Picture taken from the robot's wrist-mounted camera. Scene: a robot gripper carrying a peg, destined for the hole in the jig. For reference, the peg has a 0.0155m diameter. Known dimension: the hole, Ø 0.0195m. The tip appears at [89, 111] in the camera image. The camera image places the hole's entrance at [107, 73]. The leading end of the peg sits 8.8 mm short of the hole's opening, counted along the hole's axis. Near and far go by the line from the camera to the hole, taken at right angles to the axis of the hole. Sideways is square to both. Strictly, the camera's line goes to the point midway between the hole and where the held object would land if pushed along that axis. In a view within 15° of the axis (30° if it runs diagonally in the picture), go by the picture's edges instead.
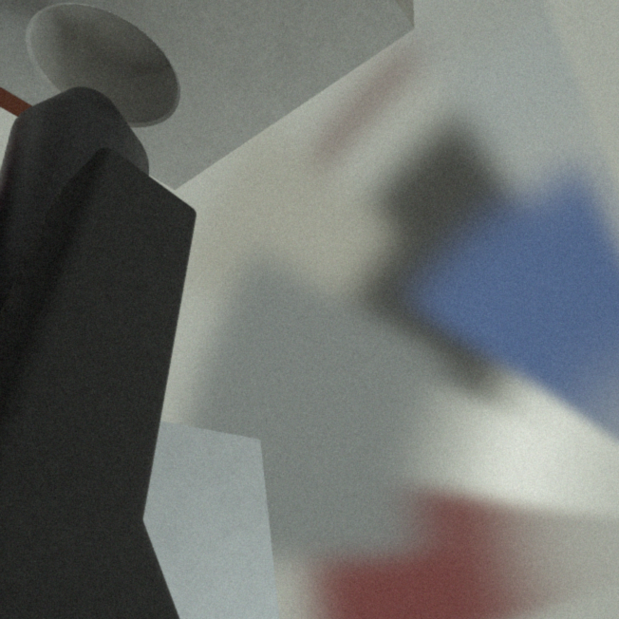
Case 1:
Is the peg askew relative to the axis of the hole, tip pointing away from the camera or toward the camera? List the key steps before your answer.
If it were straight, the peg would be seen about 50° from end-on
It's seen about 37° from end-on
Its rear end leans 50 - 37 = 13° toward the camera, so its tip points away from the camera
Answer: away

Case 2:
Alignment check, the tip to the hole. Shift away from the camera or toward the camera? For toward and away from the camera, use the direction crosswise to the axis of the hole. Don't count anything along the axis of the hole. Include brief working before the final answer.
Tip at [89, 111], hole at [107, 73]
Gap along the axis ≈ 8.8 mm
Pushed straight in, it lands at [102, 64]
Its miss has a component of 6.3 px toward the camera
Scale that way ≈ 5.14 px/mm
Offset = 6.3 / 5.14 = 1.2 mm
Answer: away

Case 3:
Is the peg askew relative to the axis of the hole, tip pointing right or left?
left
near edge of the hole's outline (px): [121, 20]
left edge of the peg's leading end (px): [60, 100]
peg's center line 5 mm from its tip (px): [86, 135]
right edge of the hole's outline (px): [174, 105]
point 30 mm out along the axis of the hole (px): [60, 252]
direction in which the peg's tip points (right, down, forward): [-0.16, -0.86, 0.48]
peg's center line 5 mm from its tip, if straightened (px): [82, 140]
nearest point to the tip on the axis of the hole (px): [95, 120]
